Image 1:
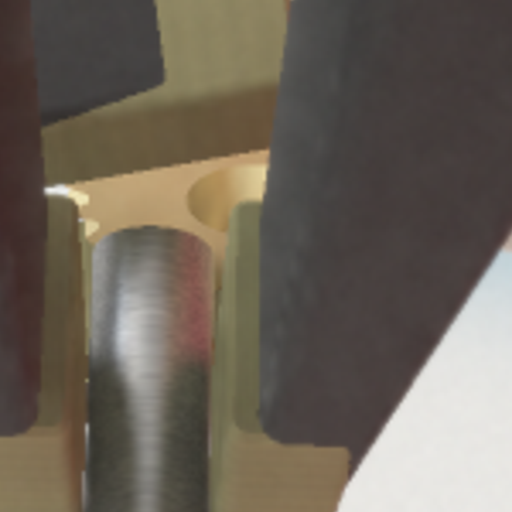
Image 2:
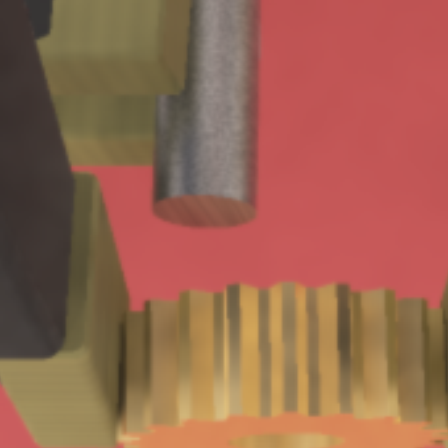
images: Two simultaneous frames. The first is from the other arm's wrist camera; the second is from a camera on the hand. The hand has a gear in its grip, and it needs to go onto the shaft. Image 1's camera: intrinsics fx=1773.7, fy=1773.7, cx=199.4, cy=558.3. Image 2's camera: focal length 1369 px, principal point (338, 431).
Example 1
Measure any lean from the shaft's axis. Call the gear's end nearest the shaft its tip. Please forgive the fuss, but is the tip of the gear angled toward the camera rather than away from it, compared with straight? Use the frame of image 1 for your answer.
Yes
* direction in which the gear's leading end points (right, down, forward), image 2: [-0.02, -0.99, 0.16]
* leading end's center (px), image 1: (250, 201)
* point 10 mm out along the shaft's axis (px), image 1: (155, 155)
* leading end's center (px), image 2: (284, 325)
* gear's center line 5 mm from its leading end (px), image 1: (251, 155)
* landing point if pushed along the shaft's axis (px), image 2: (285, 237)
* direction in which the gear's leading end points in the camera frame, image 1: [-0.02, 0.93, -0.35]
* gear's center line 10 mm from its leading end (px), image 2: (285, 420)
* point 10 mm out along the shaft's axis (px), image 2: (201, 310)

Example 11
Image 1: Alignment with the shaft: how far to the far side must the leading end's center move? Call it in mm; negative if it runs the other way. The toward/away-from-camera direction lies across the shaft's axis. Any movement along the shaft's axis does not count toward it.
-7.0

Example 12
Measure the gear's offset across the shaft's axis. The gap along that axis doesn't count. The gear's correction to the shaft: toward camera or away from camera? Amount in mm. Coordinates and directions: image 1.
Toward camera, 7.0 mm.
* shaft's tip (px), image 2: (204, 212)
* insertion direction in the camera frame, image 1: [-0.02, 0.95, -0.32]
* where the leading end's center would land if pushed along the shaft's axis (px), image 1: (250, 294)
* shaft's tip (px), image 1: (153, 255)

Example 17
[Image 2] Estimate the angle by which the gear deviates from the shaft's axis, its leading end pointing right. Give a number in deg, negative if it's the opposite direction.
-1.9

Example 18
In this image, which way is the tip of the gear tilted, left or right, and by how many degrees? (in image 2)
Left, 1.9 degrees
